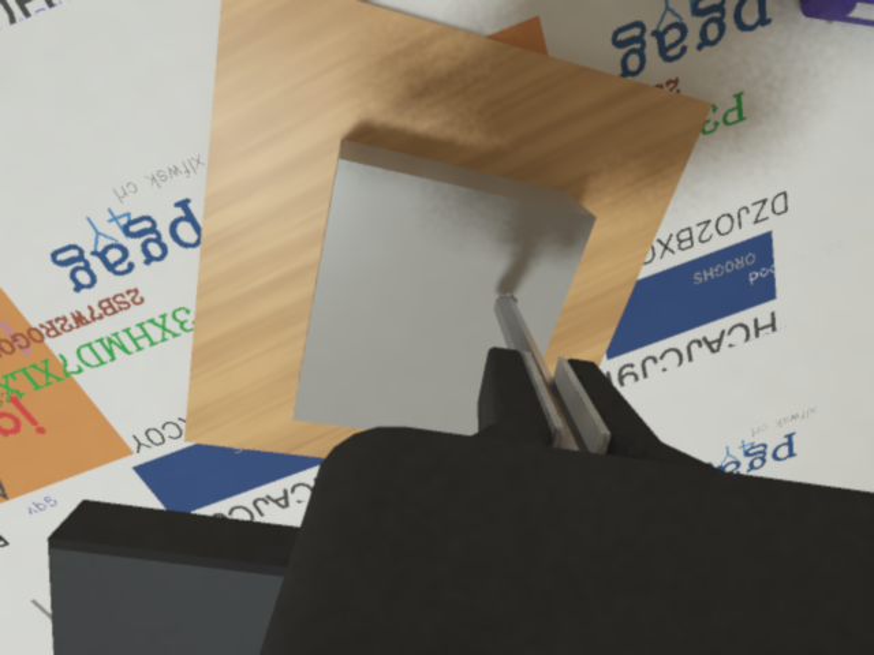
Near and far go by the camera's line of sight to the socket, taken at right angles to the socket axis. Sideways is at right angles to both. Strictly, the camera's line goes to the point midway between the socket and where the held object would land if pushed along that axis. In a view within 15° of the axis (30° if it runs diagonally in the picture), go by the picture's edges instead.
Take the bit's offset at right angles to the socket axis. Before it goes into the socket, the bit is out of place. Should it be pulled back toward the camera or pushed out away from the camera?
Pushed out
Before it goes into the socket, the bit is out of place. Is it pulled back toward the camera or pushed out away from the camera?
Pulled back
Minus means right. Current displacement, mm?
1.0 mm
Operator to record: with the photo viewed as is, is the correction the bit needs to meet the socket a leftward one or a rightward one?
Rightward
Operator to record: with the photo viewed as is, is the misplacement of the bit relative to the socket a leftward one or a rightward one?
Leftward
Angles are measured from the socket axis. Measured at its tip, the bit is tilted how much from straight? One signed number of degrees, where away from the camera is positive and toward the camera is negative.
+11.2°
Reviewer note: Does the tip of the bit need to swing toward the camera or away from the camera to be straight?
The tip needs to swing 11.2° toward the camera.
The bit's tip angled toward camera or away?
away
